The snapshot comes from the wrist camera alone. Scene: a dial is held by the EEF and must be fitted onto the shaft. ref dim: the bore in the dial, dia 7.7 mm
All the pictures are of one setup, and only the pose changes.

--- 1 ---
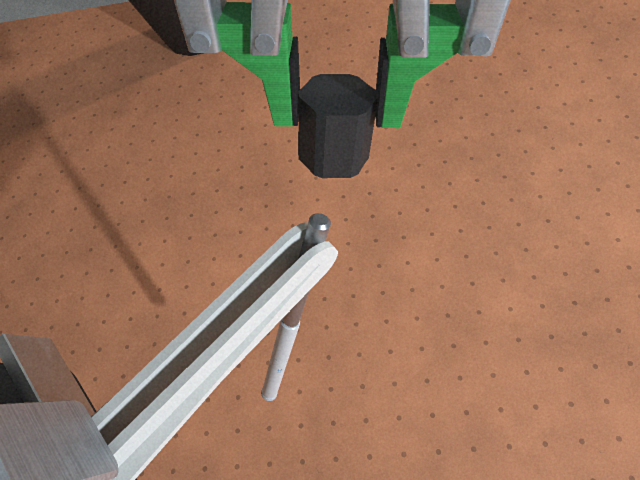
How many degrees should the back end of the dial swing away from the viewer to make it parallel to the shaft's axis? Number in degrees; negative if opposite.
2

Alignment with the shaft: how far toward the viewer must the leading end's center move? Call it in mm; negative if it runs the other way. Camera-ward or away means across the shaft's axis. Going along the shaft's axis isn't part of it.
8.3

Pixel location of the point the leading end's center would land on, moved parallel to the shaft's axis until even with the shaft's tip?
(320, 200)

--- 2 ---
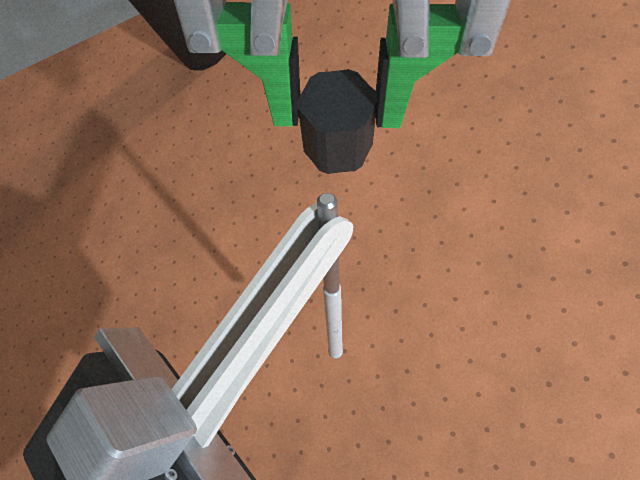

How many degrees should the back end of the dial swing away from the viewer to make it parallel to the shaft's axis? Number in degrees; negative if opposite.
13

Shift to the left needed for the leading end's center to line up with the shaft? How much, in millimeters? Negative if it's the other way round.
4.3

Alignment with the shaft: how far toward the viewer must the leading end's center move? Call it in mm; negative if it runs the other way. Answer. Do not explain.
0.2

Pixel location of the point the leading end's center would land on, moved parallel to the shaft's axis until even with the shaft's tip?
(338, 197)
